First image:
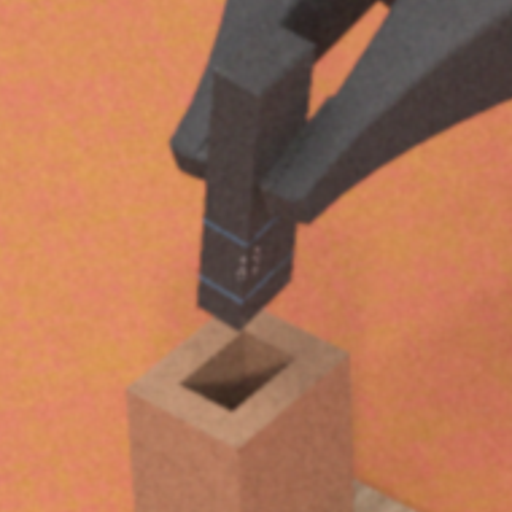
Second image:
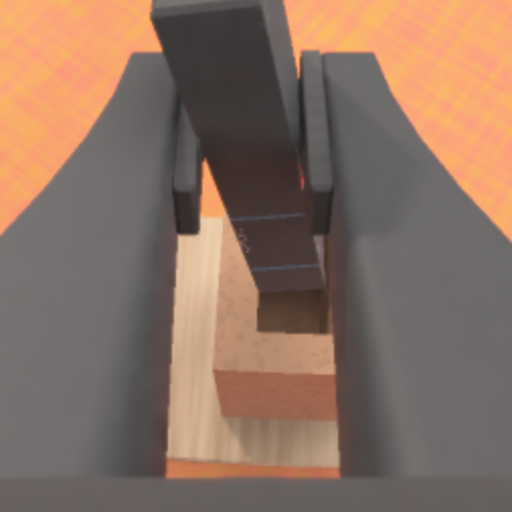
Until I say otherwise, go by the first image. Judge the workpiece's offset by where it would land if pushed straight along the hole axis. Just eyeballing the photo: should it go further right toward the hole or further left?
It should go further left.

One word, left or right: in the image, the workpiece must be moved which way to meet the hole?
left

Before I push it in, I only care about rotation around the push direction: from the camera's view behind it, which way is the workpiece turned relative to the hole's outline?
Counterclockwise

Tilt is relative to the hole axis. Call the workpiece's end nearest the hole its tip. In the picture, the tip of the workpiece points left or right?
left

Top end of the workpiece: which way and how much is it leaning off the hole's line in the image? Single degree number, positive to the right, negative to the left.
5°

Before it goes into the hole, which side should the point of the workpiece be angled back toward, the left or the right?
It should be angled back toward the right.

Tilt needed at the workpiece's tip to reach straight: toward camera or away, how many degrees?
Toward, 9°
